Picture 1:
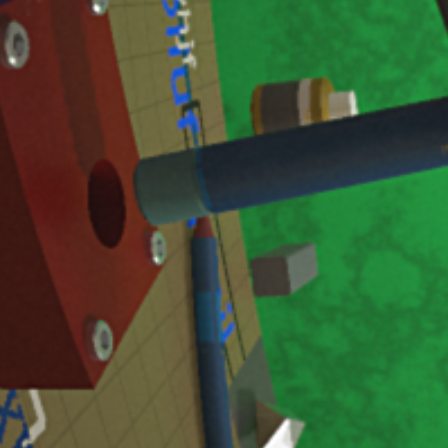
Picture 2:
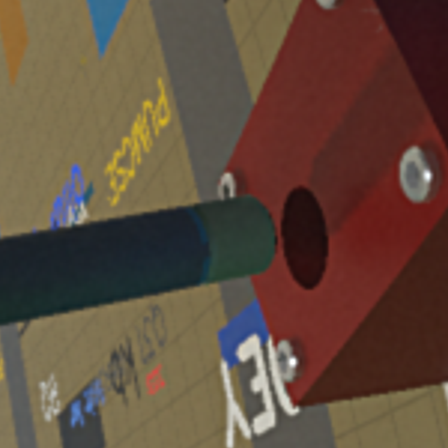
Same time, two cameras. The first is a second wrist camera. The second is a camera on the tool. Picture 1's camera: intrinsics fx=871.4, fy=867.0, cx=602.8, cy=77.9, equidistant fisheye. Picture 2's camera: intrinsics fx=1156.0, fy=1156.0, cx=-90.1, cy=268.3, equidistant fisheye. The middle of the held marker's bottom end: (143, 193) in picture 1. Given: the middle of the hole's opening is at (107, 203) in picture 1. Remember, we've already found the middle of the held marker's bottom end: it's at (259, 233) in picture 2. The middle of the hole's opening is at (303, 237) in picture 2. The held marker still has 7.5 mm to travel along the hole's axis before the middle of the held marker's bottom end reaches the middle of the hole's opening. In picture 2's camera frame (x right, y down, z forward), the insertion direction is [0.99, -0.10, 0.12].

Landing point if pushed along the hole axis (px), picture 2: (306, 228)
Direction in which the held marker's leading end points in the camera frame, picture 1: [-0.96, 0.20, -0.22]
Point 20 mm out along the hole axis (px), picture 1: (216, 194)
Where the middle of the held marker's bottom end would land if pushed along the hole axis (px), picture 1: (103, 196)
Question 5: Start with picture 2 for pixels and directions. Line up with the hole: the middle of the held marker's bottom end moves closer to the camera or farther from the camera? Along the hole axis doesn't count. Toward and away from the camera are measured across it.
Farther
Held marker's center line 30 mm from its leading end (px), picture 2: (63, 270)
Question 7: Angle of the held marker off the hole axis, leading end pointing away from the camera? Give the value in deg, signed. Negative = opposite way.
7
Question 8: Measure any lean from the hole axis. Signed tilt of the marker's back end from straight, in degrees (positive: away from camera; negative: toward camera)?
-7°
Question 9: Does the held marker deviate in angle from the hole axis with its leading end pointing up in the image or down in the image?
Up
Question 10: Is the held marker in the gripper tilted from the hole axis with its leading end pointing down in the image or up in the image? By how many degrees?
Up, 4°
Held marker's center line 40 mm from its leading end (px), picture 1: (377, 145)
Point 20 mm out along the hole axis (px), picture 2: (174, 251)
